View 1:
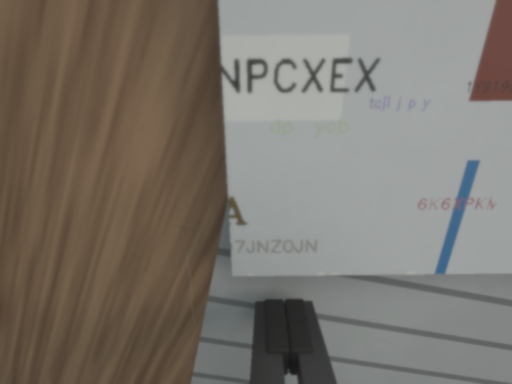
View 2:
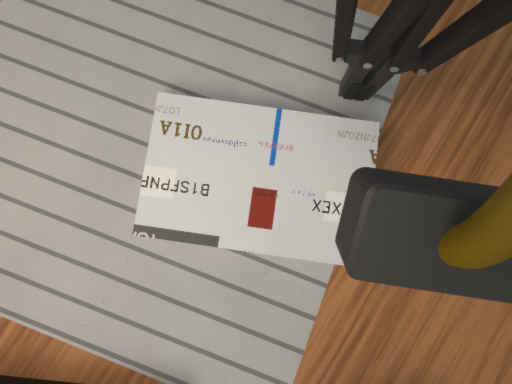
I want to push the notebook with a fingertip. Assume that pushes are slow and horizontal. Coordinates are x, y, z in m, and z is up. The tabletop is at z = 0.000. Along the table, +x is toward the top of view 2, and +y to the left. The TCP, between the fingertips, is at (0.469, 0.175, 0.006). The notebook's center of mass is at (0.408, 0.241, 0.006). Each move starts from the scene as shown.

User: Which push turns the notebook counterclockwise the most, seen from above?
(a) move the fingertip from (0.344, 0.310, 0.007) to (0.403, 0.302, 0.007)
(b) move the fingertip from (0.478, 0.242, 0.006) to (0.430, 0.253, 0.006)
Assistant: (b)

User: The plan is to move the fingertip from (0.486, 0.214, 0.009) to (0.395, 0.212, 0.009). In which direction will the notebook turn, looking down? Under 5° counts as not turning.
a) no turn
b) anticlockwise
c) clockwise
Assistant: c

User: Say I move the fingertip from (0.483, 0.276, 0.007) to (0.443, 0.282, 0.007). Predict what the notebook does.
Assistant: It slides, and turns counterclockwise by about 10° (seen from above).

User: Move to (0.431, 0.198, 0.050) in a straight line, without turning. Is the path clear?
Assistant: Yes.

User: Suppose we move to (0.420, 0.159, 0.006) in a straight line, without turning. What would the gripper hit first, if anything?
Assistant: The notebook

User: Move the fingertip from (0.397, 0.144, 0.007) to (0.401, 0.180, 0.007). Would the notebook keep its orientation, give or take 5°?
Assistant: Yes

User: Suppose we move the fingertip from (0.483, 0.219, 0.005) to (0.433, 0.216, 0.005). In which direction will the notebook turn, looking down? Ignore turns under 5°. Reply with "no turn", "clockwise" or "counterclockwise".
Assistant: clockwise

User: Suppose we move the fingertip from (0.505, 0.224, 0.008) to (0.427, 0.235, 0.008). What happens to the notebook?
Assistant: It slides along with almost no turn.

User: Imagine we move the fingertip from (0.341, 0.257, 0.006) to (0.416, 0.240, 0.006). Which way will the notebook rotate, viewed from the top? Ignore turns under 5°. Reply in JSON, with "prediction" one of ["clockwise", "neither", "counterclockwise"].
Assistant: {"prediction": "neither"}

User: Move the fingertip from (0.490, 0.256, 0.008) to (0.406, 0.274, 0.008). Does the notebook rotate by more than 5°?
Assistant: Yes.

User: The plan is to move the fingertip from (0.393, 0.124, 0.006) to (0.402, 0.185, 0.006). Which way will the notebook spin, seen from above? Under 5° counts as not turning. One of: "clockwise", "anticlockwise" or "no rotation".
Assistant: no rotation

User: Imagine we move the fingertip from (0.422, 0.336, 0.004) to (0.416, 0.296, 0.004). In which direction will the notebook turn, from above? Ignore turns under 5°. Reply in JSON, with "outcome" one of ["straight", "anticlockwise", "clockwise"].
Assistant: {"outcome": "straight"}
